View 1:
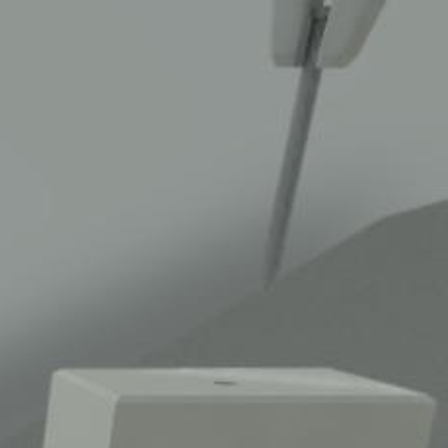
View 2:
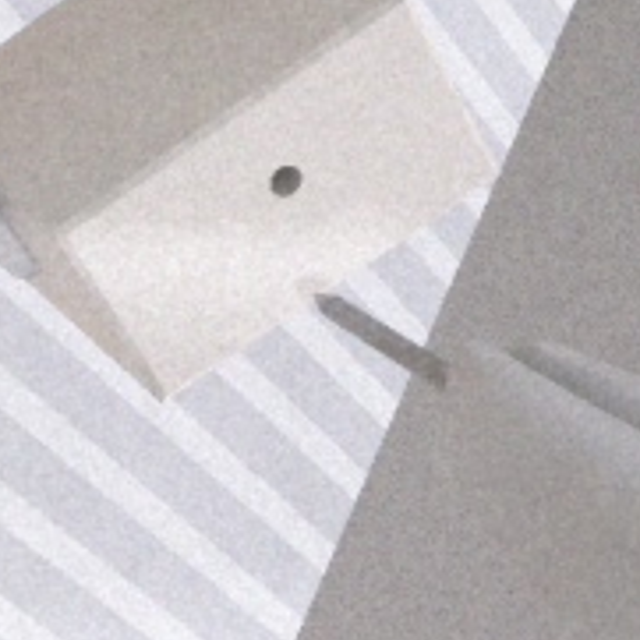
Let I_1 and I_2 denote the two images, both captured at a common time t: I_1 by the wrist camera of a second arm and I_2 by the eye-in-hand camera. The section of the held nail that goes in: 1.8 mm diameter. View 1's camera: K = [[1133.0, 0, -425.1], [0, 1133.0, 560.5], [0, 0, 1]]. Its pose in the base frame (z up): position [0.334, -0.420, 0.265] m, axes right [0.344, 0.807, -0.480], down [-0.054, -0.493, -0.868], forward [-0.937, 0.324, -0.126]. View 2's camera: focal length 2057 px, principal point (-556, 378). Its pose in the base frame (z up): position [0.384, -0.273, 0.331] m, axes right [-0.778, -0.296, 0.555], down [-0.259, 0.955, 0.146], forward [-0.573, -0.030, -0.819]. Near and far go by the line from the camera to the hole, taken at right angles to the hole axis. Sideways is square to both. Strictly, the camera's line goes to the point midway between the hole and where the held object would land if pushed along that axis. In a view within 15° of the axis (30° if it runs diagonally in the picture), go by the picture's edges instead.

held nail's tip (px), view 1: (263, 297)
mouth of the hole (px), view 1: (227, 383)
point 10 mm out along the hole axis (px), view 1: (243, 289)
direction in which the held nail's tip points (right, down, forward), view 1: [0.01, 0.93, 0.37]
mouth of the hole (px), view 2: (285, 181)
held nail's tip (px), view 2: (314, 295)
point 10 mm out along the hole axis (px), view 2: (351, 220)
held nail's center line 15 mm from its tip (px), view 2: (416, 359)
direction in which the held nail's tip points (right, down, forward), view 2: [-0.07, -0.33, 0.94]
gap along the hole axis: 9 mm
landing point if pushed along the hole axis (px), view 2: (260, 258)
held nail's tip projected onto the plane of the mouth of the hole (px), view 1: (249, 376)
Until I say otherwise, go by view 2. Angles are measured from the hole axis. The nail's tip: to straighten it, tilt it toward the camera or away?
Toward, by 3°.
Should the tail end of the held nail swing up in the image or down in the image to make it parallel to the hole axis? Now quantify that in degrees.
down, 1°
